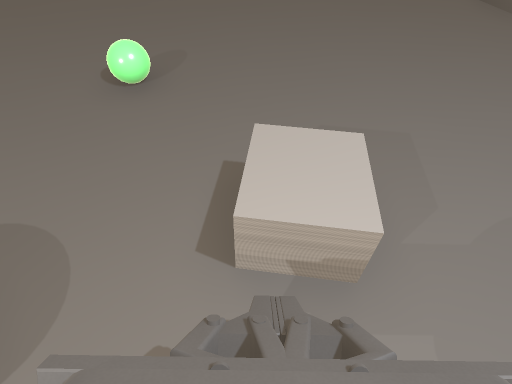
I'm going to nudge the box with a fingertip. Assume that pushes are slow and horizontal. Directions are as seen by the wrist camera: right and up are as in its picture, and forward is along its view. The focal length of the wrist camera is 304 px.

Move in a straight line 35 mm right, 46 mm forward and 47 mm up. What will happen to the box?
It slides, and turns counterclockwise by about 15° (seen from above).

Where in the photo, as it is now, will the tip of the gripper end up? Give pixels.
[331, 194]

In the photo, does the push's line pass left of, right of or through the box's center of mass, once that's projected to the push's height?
Right of it
